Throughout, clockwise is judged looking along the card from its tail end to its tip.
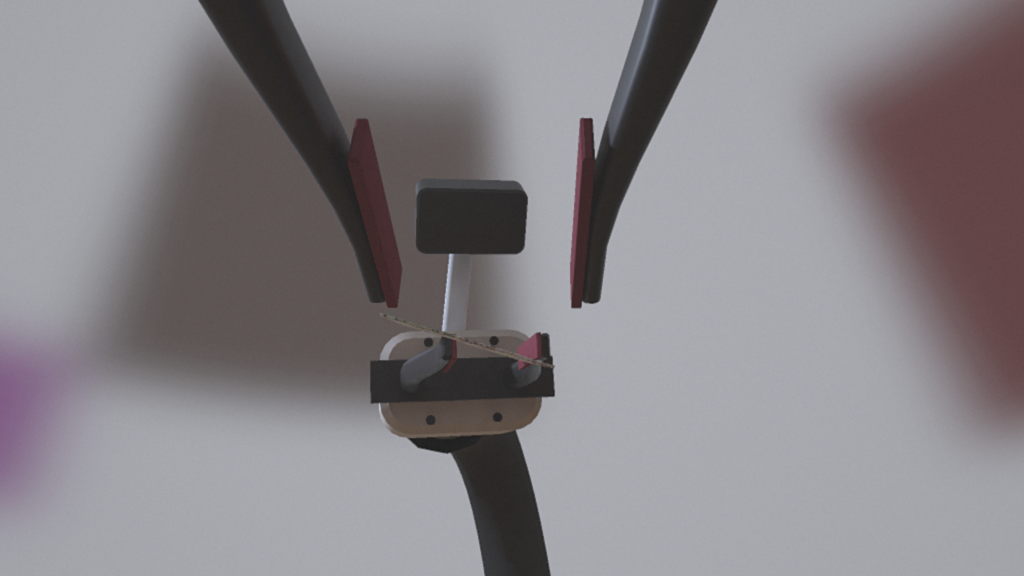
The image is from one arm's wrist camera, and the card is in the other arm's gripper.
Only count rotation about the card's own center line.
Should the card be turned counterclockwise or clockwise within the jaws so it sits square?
clockwise
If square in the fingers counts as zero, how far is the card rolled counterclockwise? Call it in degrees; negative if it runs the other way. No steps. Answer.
+18
